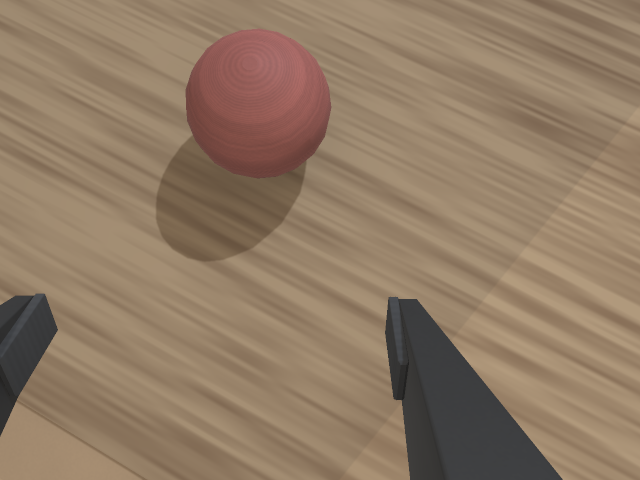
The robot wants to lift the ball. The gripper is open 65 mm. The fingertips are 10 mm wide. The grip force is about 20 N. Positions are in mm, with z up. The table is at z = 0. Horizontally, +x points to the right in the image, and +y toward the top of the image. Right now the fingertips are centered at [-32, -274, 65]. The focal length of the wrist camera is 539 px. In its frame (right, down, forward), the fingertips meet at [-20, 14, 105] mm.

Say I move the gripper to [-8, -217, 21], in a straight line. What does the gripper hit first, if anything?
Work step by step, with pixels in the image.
Path of the gripper's tip: [219, 312] to [335, 143]
Height above the table: 65 mm to 21 mm
After 67 mm, a finger hits the ball at [211, 142].
Answer: The ball
